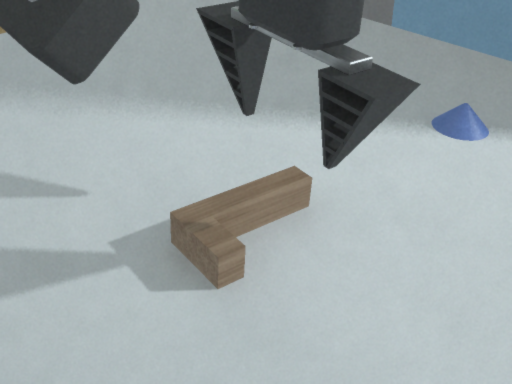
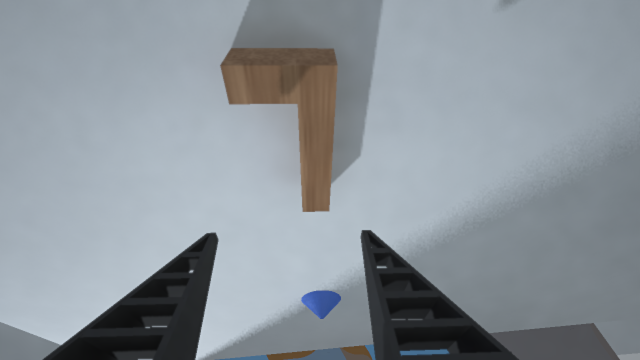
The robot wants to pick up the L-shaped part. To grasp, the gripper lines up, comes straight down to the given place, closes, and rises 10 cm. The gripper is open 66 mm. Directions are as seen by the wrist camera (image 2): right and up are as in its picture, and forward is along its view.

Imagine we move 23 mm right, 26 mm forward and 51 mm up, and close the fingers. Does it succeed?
Yes.

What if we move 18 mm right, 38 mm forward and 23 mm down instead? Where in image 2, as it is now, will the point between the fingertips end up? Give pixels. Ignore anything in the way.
[326, 260]

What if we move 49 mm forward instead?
[298, 219]

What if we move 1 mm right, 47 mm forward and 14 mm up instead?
[299, 198]

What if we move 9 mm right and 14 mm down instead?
[308, 264]

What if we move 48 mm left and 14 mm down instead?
[186, 264]

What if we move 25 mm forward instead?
[294, 225]

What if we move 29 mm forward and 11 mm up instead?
[294, 204]
